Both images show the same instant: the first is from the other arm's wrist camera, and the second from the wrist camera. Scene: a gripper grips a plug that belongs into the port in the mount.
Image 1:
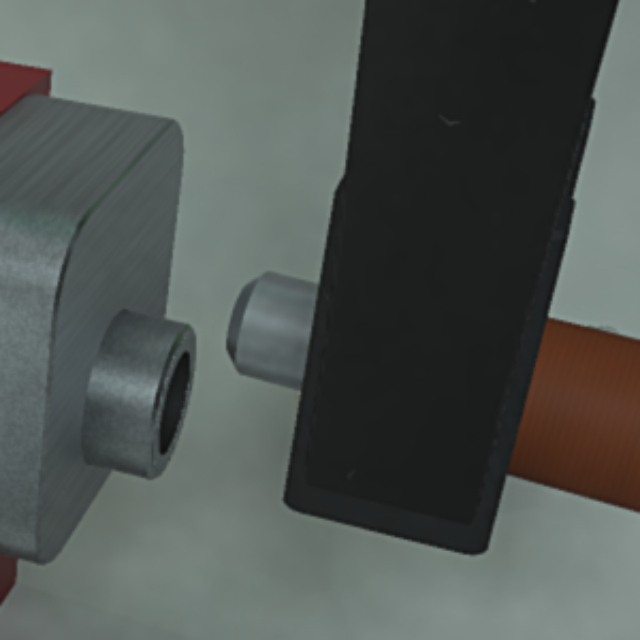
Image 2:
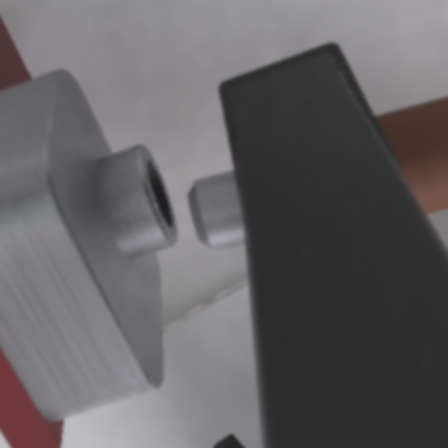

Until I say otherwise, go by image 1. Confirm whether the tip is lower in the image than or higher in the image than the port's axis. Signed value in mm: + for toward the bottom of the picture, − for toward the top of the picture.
-9.7
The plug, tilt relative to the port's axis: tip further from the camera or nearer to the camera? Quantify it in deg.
Further, 4°
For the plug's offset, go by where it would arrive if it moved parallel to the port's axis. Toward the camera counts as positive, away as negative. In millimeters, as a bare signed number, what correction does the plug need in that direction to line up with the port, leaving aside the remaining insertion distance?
-4.6
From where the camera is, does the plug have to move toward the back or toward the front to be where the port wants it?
back
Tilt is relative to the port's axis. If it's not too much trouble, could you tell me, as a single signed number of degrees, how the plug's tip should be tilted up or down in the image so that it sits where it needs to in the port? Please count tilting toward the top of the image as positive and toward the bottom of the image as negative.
-3°
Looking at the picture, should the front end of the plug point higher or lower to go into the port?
lower
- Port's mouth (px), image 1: x=174, y=403
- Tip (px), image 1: x=239, y=318
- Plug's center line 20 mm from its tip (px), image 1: x=442, y=373
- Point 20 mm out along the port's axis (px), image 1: x=369, y=449
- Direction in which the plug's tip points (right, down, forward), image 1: [-0.89, -0.28, 0.37]
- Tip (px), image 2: x=194, y=218
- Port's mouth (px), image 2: x=159, y=193
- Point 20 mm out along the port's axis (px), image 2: x=283, y=150
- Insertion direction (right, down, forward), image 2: [-0.93, 0.34, 0.15]
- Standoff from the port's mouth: 5.3 mm
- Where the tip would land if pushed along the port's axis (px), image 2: x=159, y=230
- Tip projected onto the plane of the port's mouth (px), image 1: x=187, y=307
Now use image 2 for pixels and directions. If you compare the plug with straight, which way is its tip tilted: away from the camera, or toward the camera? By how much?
Toward the camera, 3 degrees
